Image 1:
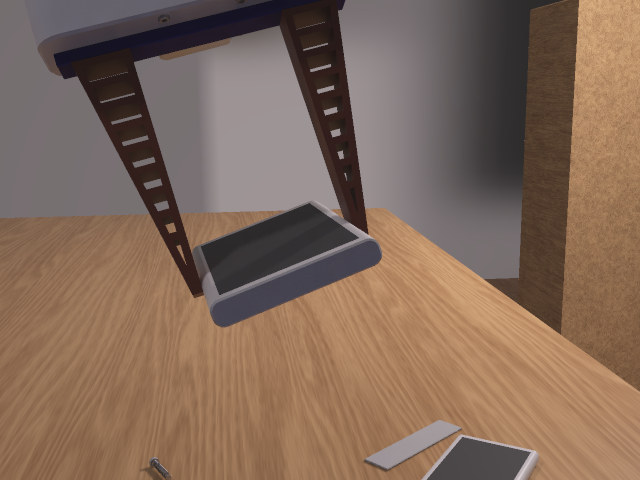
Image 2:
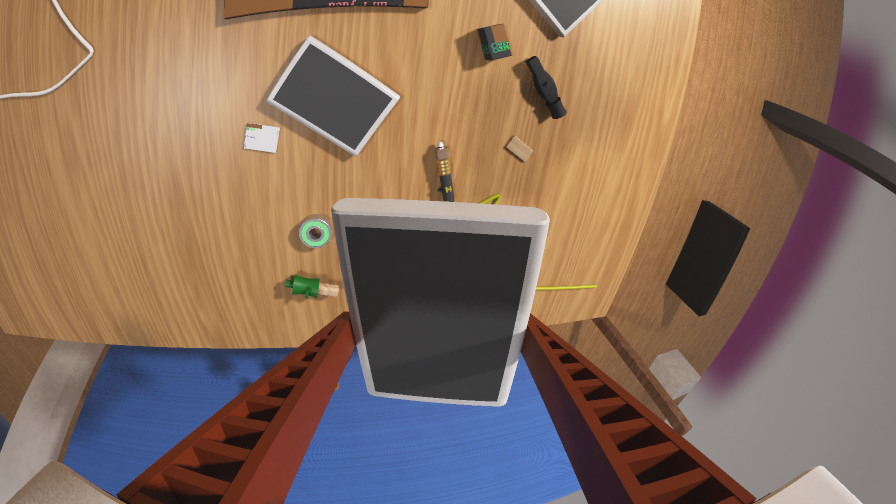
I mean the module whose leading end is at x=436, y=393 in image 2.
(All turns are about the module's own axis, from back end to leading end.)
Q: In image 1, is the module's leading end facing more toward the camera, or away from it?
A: toward

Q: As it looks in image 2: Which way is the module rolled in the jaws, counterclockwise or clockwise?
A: clockwise
